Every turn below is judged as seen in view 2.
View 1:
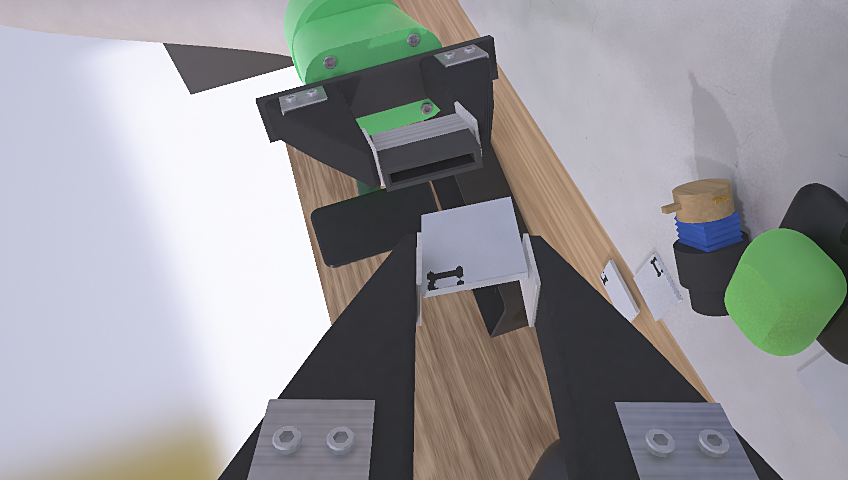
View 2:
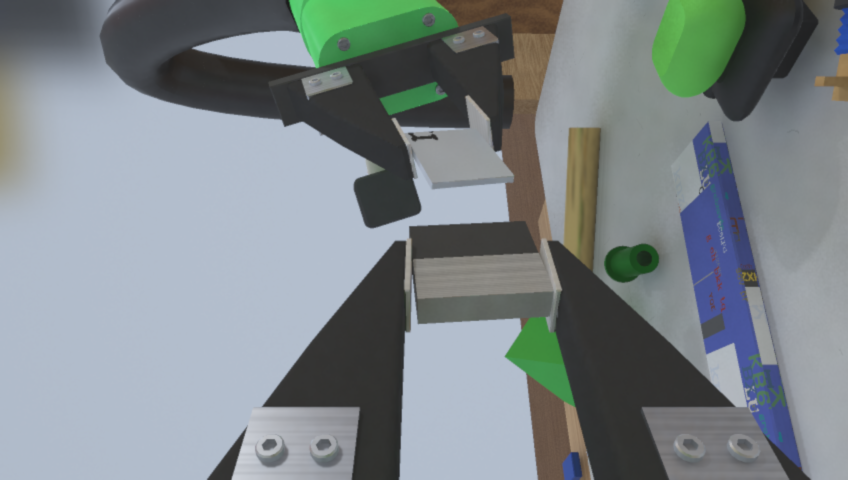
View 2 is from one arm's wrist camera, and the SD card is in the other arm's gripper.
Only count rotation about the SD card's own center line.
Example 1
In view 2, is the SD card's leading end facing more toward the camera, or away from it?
Toward
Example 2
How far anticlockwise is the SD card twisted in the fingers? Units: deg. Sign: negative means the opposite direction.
-15
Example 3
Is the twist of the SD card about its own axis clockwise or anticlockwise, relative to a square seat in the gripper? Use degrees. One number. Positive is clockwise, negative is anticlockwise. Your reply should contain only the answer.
15
